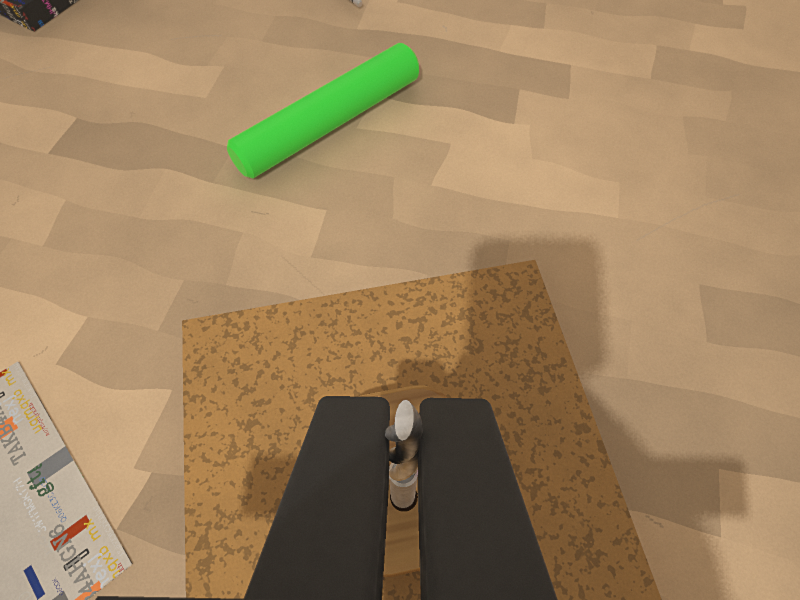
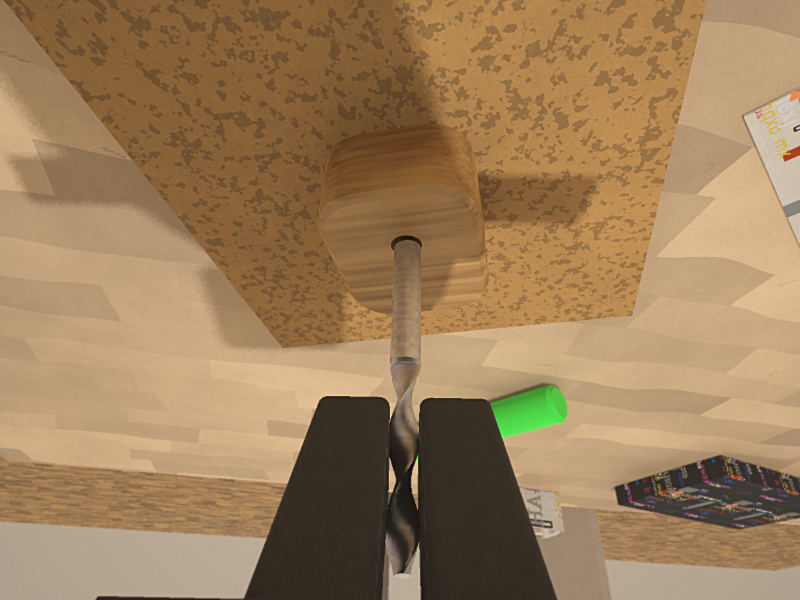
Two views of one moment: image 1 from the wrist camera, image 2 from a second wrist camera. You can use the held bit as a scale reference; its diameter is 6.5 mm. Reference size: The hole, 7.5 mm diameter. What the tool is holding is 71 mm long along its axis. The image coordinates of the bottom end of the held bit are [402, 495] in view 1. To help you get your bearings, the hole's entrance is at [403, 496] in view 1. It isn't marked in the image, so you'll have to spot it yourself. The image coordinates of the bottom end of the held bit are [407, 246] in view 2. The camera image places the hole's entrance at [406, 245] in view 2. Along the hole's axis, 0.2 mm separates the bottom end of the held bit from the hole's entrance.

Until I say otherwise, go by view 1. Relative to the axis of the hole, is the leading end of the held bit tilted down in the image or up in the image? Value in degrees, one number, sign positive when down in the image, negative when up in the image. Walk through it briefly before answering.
Leading end at [402, 495]
50 mm back along its center line: [403, 451]
If it were straight, that would be at [403, 451]
The difference has a component of 0.3 px down in the image
At about 5.35 px/mm, that's 0.3 / 5.35 = 0.1 mm
Its back end leans asin(0.1 / 50) = 0° that way
=> 0

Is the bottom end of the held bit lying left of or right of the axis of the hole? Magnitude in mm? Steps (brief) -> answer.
Leading end at [402, 495], hole at [403, 496]
Gap along the axis ≈ 0.2 mm
Pushed straight in, it lands at [402, 495]
Its miss has a component of 1.0 px left
Scale that way ≈ 3.73 px/mm
Offset = 1.0 / 3.73 = 0.3 mm
=> 0.3 mm left
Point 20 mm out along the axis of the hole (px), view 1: [404, 483]
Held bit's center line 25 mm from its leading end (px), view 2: [406, 337]
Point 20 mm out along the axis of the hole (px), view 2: [405, 316]
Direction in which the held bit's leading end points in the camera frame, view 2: [0.02, -0.83, 0.56]
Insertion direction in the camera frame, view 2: [0.02, -0.83, 0.56]
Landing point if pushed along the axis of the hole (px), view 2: [407, 246]
